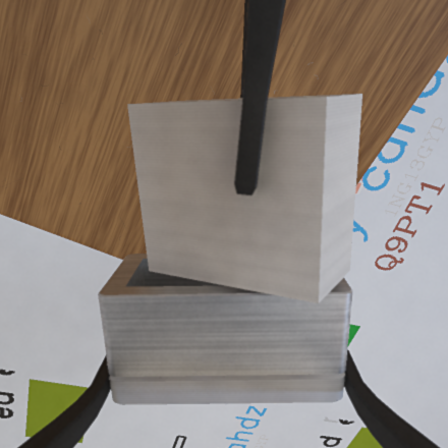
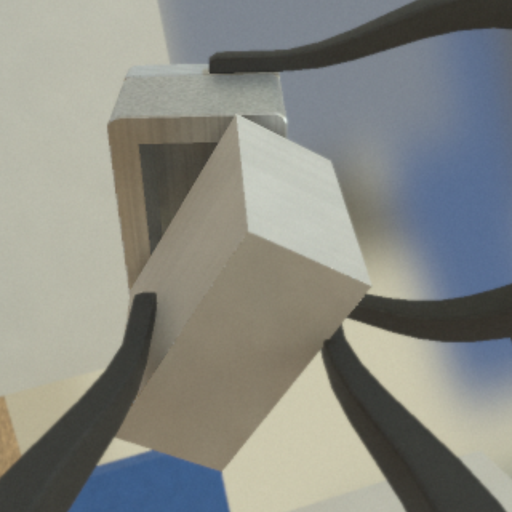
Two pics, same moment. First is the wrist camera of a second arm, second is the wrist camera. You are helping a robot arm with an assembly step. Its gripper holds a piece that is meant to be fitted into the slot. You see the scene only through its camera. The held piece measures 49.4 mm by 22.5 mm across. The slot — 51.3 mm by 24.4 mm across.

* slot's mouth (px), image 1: (226, 270)
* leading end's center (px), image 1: (246, 271)
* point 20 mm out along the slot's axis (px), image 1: (224, 198)
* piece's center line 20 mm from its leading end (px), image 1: (244, 196)
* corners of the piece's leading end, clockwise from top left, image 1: (149, 271), (195, 247), (350, 270), (318, 303)
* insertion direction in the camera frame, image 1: [0.01, 0.92, 0.39]
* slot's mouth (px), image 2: (204, 247)
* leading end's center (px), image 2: (225, 228)
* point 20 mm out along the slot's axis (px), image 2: (201, 302)
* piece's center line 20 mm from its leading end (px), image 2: (229, 285)
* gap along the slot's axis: 1.4 mm
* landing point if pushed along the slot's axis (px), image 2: (225, 225)
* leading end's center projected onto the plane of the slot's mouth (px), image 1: (246, 275)

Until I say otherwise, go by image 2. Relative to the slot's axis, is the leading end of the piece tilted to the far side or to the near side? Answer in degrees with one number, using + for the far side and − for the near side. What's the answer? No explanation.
-1

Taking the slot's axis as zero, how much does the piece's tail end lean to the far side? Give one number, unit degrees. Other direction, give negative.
1

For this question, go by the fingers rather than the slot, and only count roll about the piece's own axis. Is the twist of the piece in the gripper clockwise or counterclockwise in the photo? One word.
clockwise

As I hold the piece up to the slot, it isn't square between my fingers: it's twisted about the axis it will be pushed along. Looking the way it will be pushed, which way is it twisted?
Clockwise

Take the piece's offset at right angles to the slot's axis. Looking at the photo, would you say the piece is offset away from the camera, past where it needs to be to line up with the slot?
No

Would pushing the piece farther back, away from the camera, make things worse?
No

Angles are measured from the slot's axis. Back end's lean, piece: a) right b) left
a

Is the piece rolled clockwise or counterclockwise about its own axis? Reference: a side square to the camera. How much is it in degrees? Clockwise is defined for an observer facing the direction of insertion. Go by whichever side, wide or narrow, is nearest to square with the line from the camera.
31° clockwise

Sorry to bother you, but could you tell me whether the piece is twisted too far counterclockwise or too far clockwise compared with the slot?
Clockwise

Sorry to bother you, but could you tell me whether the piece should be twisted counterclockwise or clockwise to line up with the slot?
Counterclockwise
